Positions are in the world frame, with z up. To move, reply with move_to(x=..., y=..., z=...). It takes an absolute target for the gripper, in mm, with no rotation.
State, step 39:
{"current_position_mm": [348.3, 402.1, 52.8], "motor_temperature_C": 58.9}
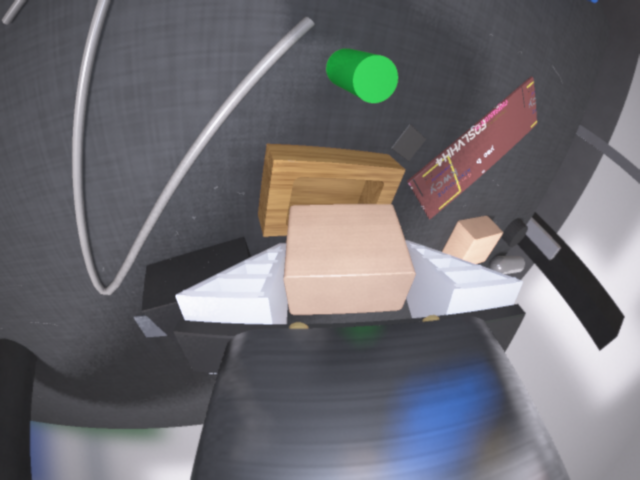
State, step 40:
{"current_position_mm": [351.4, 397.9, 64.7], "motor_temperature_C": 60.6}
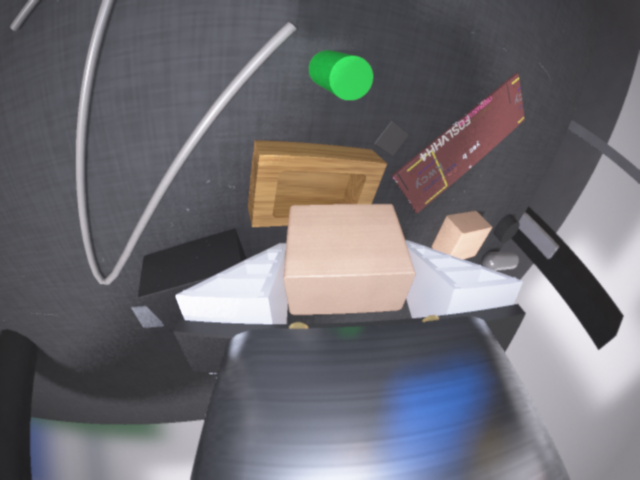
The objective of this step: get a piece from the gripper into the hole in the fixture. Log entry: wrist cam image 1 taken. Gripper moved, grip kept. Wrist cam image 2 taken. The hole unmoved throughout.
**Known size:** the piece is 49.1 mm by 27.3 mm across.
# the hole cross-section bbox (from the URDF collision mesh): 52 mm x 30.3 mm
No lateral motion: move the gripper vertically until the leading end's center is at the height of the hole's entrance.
move_to(x=351.4, y=397.9, z=38.0)

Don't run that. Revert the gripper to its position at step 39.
move_to(x=348.3, y=402.1, z=52.8)

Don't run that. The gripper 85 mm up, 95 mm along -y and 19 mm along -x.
move_to(x=332.4, y=302.9, z=149.7)
